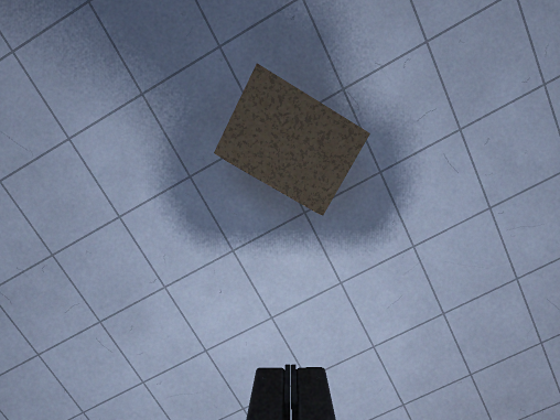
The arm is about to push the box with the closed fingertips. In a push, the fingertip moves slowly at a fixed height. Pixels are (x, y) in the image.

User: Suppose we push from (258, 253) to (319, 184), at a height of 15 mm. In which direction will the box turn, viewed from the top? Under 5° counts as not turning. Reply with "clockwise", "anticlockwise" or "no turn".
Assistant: anticlockwise
